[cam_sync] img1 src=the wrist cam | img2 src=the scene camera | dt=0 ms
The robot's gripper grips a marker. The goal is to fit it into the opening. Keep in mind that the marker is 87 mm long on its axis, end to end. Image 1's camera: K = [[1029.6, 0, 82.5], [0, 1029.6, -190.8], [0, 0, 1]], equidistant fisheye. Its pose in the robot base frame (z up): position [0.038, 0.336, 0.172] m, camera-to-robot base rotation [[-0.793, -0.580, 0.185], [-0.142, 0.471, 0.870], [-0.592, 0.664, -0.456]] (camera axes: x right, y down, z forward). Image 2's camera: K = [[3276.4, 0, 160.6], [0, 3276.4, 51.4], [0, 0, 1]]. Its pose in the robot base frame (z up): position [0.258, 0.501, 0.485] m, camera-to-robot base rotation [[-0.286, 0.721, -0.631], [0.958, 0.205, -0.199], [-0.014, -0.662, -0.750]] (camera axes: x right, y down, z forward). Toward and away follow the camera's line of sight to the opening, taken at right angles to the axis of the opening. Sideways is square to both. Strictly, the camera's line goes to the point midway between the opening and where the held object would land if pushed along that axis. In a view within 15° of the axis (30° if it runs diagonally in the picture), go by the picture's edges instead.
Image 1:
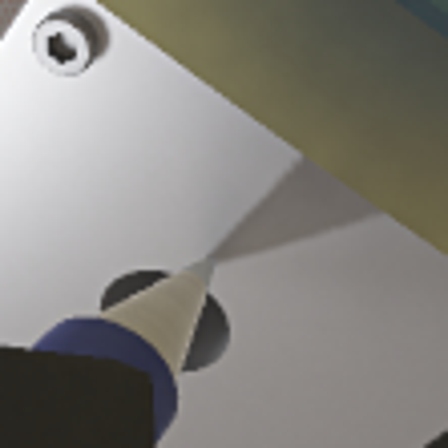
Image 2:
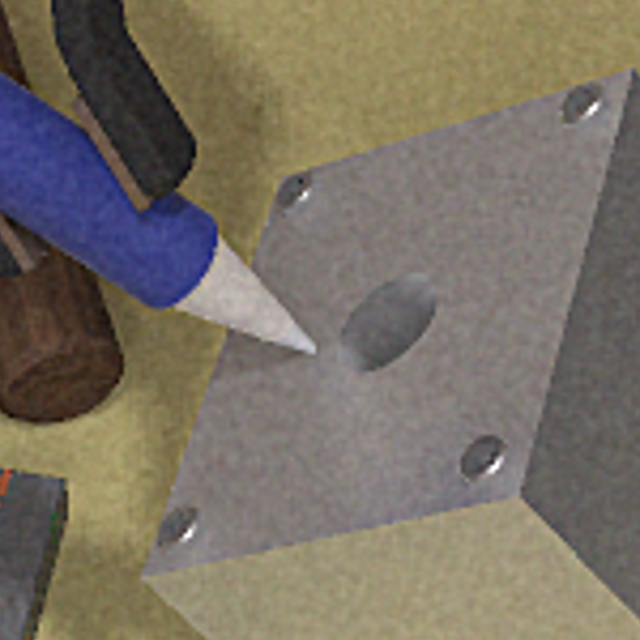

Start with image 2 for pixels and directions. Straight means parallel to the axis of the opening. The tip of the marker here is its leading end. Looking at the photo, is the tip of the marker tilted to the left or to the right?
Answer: To the right.

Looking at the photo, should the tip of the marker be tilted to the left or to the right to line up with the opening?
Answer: To the left.

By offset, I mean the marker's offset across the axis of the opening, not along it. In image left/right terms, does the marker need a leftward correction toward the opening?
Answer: No

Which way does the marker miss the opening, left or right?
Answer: left

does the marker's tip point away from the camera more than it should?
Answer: yes

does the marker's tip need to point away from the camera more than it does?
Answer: no

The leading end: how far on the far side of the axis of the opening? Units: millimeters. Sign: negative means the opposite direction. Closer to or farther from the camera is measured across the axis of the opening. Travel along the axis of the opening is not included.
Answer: 7.3

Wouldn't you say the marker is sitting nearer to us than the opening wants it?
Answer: No
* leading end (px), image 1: (210,261)
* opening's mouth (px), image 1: (163,323)
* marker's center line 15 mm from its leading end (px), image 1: (151,330)
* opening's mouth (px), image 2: (387,322)
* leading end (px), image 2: (312,349)
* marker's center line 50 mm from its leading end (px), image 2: (28,160)
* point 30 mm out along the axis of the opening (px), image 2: (241,172)
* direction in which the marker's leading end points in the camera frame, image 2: [0.70, 0.50, 0.52]
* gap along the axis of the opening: 0.3 mm
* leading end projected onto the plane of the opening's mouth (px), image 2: (313,350)
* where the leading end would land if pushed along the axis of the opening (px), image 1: (210,260)

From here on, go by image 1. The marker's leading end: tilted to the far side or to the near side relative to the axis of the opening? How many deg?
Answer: far side, 6°
